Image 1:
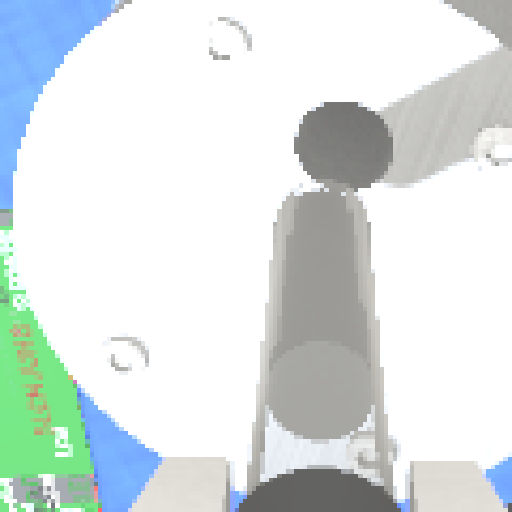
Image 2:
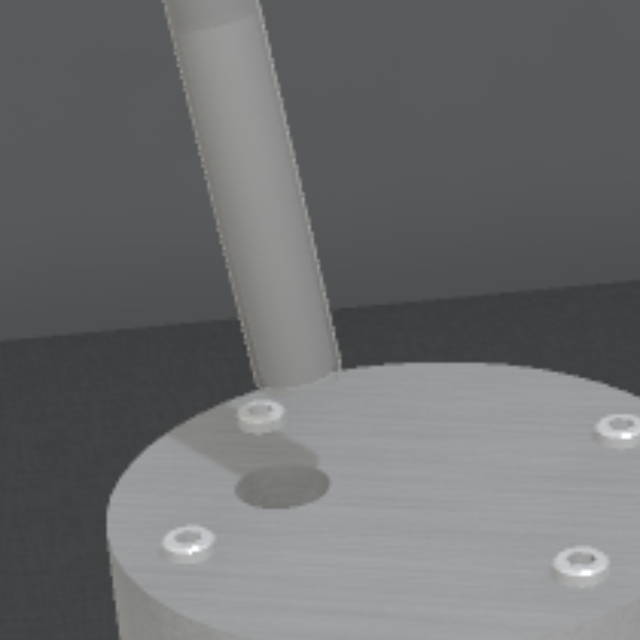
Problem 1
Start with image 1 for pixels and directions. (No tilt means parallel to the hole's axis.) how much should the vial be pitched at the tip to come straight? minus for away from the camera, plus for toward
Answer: +11°

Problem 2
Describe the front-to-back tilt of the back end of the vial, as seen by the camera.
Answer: Leaning toward the camera

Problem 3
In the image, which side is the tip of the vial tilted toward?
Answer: Left

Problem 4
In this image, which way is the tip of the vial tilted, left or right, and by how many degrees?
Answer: Left, 7 degrees

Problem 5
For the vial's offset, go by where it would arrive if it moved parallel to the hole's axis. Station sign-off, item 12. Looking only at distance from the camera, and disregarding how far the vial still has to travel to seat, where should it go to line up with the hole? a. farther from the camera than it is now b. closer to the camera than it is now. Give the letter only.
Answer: b
